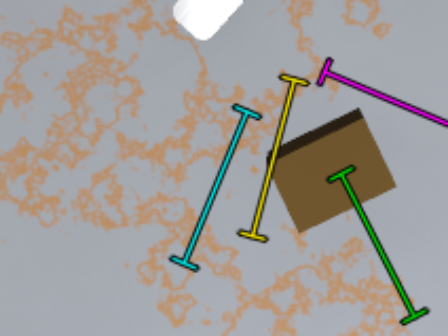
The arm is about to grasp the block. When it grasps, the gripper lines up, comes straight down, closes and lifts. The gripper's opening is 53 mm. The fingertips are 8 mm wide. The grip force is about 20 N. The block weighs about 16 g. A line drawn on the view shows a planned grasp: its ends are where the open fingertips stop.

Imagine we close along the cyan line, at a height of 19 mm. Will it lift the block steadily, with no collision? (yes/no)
no
